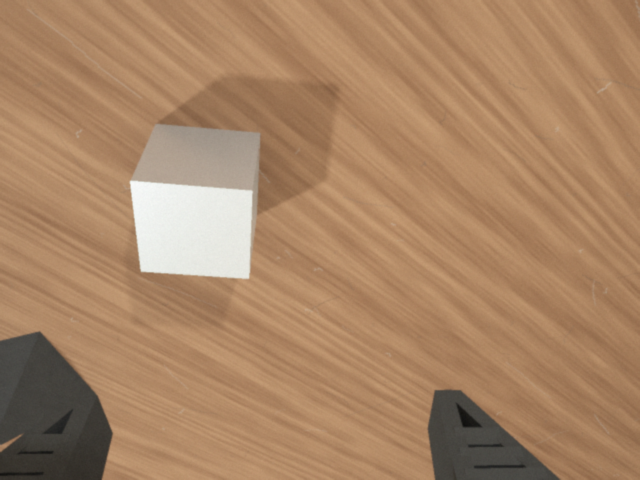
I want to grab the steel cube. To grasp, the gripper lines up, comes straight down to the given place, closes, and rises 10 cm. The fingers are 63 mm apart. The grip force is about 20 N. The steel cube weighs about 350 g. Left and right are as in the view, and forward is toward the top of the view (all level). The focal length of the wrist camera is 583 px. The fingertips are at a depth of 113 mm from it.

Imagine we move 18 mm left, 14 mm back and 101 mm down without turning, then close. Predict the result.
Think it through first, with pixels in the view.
Open fingertips: [142, 187] and [326, 185]
Their height above the table: 12 mm
Way in: clear.
The fingers overlap it by 24 mm from their tips.
Width at the pads: 35 mm
Once gripped, the pads press on it head-on.
Weight: about 350 g
Center of mass: [201, 200], 2 mm horizontally from the middle of where it's gripped
The pads can hold that.
Answer: It's held firmly, and lifts cleanly.
